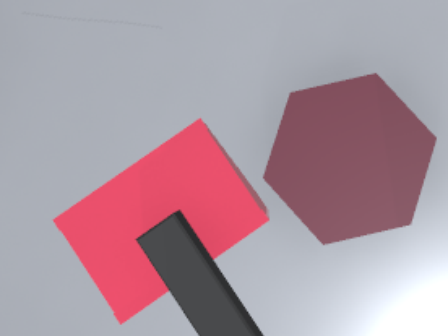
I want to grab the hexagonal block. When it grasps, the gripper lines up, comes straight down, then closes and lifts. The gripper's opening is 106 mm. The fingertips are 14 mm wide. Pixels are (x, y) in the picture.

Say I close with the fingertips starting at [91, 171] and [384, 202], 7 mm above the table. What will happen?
A finger hits the hexagonal block on the way in.
